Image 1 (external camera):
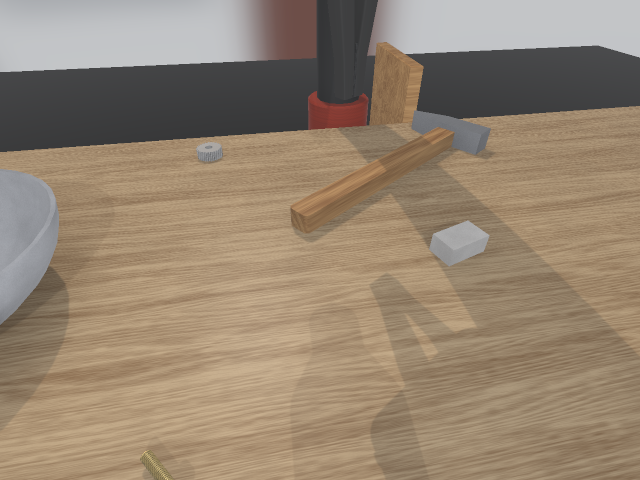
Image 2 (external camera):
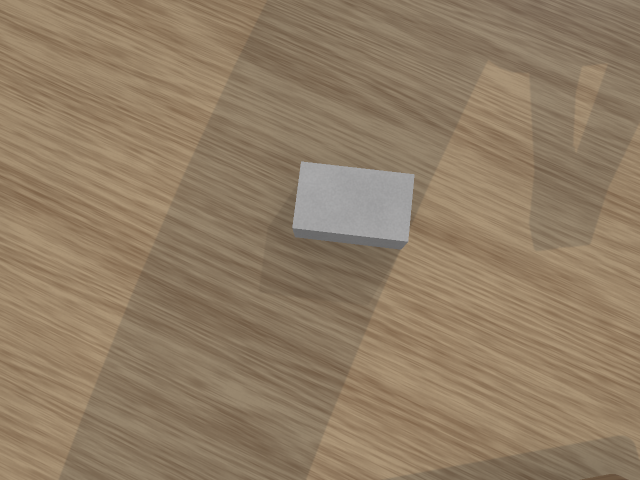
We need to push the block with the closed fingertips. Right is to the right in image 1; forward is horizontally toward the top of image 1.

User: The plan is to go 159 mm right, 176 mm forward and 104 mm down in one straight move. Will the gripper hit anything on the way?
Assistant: Yes
